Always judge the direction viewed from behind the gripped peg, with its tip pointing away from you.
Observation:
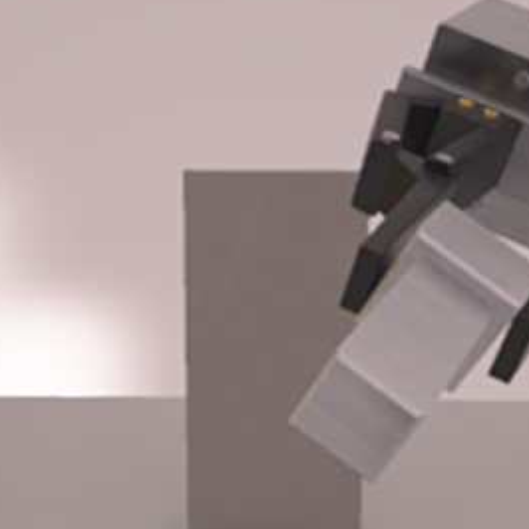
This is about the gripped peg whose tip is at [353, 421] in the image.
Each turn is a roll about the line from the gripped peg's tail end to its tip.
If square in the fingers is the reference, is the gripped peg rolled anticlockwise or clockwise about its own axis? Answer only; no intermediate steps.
Anticlockwise
